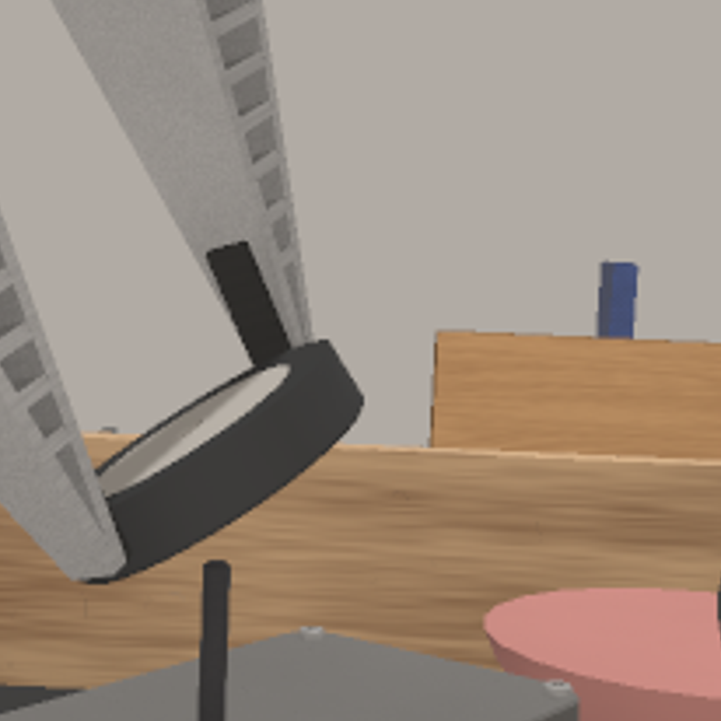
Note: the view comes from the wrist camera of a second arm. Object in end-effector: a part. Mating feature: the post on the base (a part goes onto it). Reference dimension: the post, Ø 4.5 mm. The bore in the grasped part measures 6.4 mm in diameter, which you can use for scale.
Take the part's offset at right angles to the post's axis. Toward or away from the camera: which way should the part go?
Away from the camera
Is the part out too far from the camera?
No
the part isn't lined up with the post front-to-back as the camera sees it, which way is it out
forward, toward the camera
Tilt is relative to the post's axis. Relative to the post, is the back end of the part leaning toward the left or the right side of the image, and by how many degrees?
Toward the left side, 34 degrees
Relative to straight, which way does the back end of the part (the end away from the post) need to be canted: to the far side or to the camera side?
Far side
